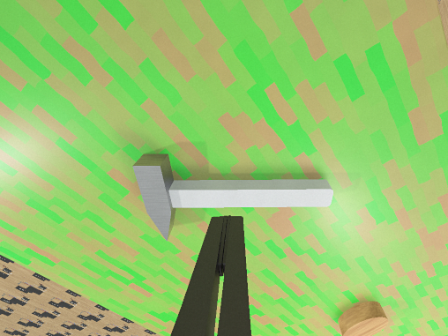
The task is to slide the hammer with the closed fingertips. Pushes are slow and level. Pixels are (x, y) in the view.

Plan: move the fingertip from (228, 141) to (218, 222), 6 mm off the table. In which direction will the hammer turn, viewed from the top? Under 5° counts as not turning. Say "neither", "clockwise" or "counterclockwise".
clockwise
